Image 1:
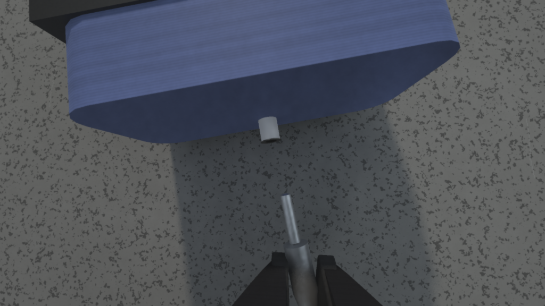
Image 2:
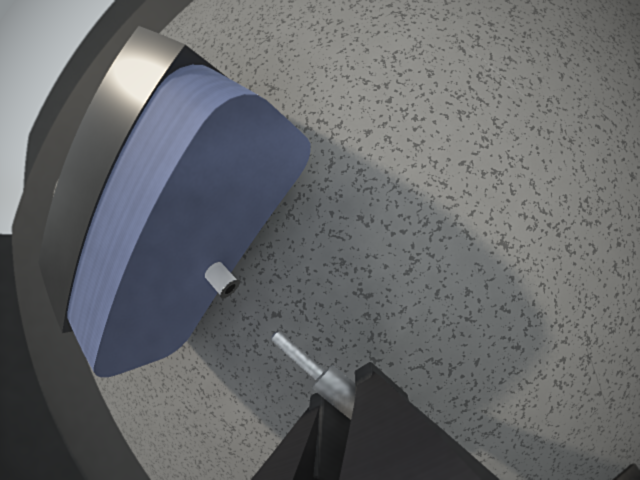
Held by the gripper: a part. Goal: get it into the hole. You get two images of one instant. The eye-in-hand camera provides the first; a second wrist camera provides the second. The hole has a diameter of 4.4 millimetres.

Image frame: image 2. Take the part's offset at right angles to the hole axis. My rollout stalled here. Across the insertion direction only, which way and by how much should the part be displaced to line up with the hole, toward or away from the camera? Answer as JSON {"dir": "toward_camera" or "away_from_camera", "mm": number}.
{"dir": "away_from_camera", "mm": 3}
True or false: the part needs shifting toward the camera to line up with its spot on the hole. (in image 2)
False
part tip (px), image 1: [284, 193]
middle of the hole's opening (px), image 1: [271, 141]
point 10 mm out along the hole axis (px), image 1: [275, 166]
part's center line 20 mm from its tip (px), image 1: [296, 249]
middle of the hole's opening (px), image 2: [230, 289]
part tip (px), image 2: [274, 334]
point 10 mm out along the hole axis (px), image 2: [250, 311]
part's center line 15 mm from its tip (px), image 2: [313, 369]
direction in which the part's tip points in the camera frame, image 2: [-0.75, -0.61, 0.25]
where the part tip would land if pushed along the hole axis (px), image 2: [228, 285]
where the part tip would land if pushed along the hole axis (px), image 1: [275, 139]
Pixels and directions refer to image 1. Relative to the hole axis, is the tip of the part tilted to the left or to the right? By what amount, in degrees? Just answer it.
left, 2°
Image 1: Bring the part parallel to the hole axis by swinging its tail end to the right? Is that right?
no
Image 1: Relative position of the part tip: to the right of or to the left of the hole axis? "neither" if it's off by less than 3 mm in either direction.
neither
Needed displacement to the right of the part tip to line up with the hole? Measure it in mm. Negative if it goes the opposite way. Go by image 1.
-2
